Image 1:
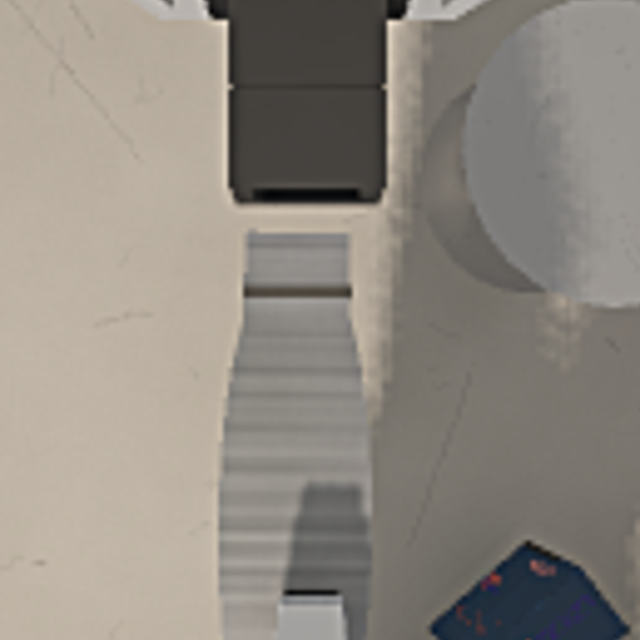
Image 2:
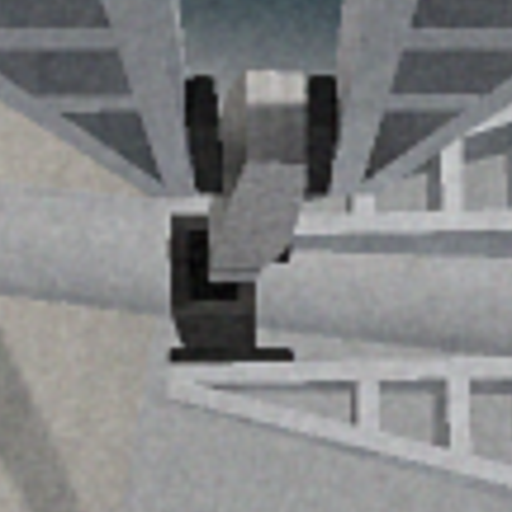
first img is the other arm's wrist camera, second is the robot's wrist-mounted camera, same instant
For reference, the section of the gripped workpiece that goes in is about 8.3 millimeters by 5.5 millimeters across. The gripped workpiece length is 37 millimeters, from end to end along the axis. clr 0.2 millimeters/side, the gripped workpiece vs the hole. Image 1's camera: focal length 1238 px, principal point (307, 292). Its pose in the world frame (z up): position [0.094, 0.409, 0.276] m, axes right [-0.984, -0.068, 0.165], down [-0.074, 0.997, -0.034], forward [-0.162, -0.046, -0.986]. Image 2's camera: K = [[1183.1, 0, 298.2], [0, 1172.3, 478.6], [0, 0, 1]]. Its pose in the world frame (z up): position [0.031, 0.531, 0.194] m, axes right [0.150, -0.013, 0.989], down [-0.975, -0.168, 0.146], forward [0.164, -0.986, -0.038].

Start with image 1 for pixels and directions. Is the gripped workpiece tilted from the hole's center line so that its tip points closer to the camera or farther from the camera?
Farther
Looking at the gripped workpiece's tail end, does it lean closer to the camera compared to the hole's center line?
Yes
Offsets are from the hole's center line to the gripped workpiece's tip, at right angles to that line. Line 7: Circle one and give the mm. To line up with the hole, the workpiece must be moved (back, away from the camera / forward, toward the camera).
Back, away from the camera, 2.4 mm
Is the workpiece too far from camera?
No
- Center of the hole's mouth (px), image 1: (307, 195)
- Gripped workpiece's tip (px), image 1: (298, 240)
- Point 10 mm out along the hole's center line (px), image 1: (307, 315)
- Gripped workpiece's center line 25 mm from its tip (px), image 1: (295, 556)
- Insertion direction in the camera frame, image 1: [0.00, -1.00, 0.08]
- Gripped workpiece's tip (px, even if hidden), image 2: (231, 248)
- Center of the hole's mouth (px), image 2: (212, 264)
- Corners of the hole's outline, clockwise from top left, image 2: (187, 229), (236, 229), (237, 299), (187, 300)
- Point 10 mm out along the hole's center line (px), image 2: (208, 239)
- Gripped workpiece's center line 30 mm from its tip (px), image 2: (265, 148)
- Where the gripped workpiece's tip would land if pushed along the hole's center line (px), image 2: (232, 258)
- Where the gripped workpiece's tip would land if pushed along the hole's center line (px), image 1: (298, 190)
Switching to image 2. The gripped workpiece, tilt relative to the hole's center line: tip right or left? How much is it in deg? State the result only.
Left, 7.6°
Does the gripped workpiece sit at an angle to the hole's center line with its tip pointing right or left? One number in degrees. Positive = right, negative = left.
-7.6
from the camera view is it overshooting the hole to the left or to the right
to the right
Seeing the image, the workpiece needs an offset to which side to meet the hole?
The left
